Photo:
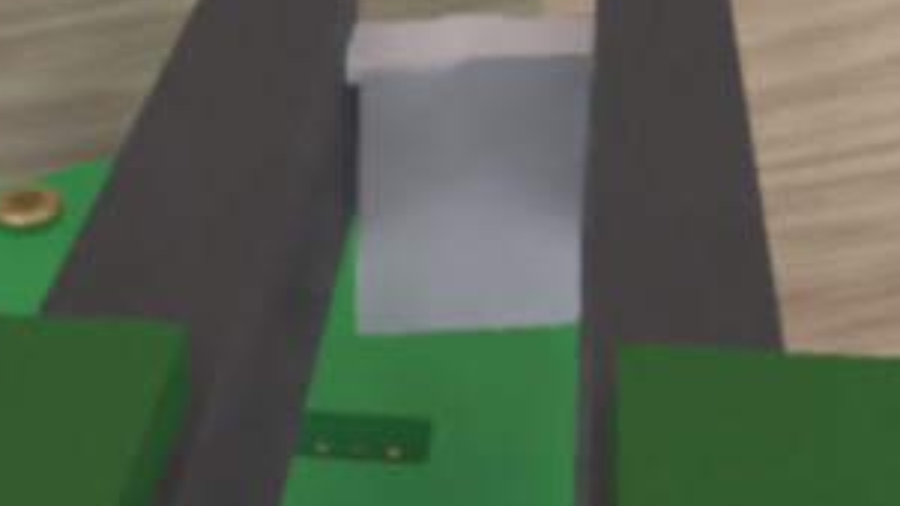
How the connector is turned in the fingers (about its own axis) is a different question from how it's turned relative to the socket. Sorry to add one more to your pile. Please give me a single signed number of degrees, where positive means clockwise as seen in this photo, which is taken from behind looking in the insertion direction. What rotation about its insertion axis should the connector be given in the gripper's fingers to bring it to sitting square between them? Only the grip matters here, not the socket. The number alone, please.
10
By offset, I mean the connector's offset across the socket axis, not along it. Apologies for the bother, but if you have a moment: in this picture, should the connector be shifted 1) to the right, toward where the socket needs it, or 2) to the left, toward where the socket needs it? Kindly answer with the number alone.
2
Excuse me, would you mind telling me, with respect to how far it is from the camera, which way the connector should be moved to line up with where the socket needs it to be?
Nearer the camera
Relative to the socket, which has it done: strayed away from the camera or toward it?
away
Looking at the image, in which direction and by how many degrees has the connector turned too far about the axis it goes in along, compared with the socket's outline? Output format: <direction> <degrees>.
counterclockwise 11
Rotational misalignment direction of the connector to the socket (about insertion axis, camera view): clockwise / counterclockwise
counterclockwise
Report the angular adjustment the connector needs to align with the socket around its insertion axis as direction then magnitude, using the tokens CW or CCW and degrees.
CW 11
